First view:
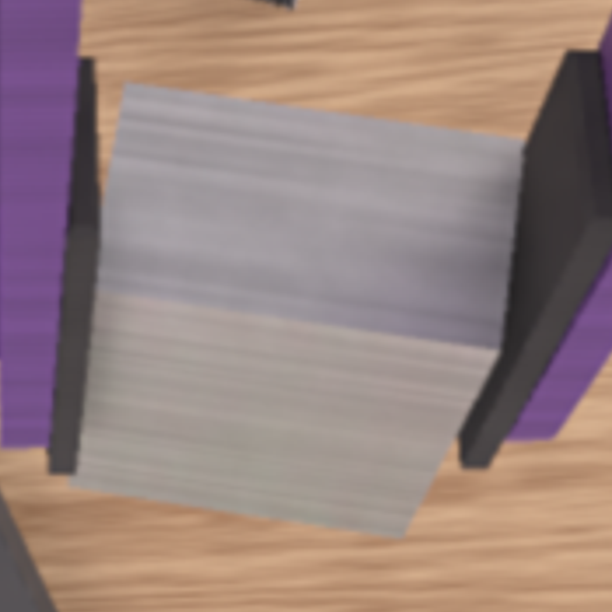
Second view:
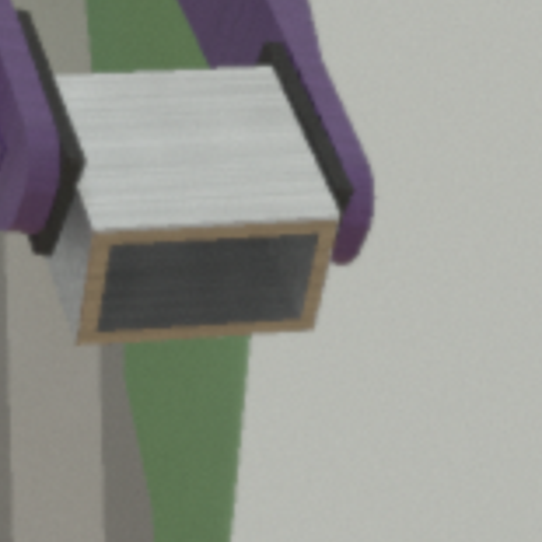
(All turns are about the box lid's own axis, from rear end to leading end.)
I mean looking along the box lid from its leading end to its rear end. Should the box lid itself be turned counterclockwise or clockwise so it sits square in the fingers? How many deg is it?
Clockwise, 11°
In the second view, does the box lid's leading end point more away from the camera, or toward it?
Toward
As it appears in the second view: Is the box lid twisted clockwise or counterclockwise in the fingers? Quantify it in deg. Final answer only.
Counterclockwise, 11°
